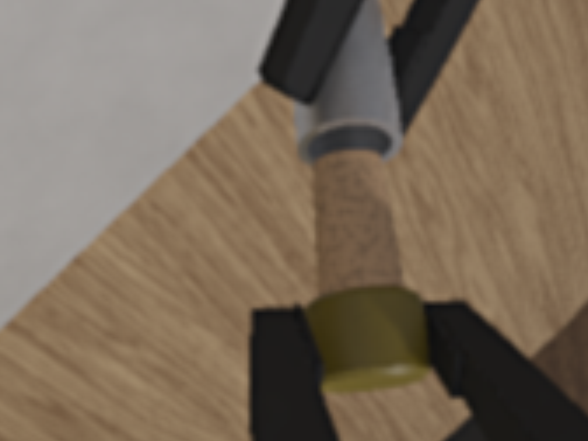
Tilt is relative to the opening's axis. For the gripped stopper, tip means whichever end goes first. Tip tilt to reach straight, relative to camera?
6° away from the camera.
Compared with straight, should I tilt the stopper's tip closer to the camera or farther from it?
Farther from the camera.
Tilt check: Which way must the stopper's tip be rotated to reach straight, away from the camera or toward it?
The tip must be rotated 6° away from the camera.
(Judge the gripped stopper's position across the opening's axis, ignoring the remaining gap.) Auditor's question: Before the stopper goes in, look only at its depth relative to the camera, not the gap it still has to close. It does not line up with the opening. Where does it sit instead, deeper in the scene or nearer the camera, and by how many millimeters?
Deeper in the scene, 4 mm
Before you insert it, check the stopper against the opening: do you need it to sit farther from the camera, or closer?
Closer
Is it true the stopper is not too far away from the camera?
No
